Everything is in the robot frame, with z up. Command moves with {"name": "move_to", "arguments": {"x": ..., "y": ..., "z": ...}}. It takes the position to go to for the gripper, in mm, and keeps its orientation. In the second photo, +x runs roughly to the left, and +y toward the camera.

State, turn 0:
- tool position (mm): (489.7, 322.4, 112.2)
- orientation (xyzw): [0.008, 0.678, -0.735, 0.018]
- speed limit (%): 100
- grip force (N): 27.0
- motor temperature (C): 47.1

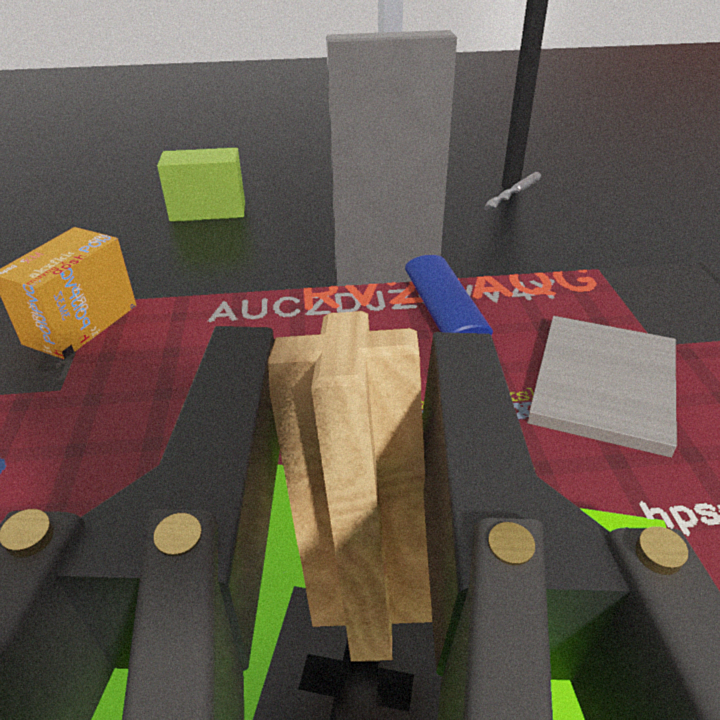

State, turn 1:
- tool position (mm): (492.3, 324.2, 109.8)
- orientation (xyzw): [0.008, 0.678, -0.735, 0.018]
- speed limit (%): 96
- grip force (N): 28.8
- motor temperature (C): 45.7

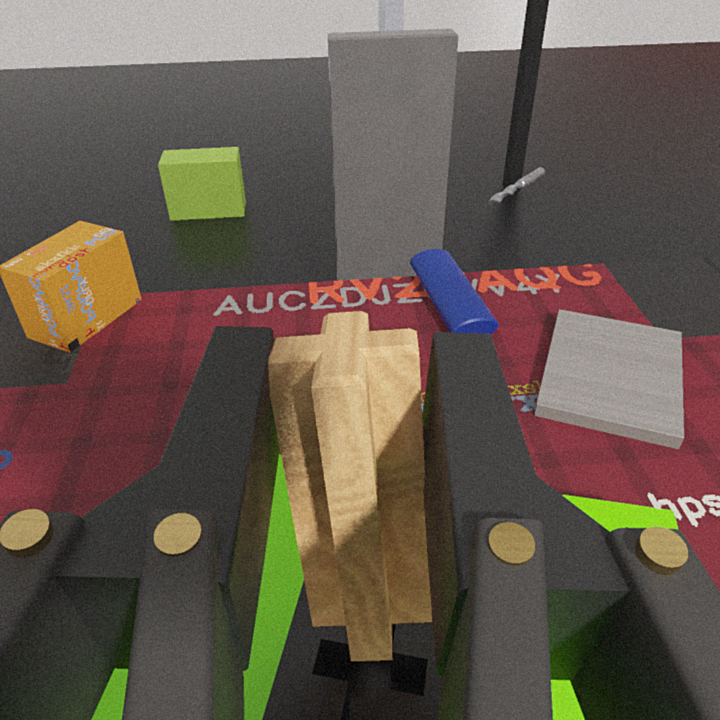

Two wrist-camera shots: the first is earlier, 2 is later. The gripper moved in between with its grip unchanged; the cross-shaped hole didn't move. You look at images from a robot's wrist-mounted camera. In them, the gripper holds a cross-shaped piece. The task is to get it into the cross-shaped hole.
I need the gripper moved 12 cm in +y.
{"name": "move_to", "arguments": {"x": 492.3, "y": 444.2, "z": 109.8}}
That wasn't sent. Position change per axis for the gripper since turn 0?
(2.6, 1.8, -2.4)
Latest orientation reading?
[0.008, 0.678, -0.735, 0.018]
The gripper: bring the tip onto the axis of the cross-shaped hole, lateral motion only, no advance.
{"name": "move_to", "arguments": {"x": 492.7, "y": 327.6, "z": 109.8}}
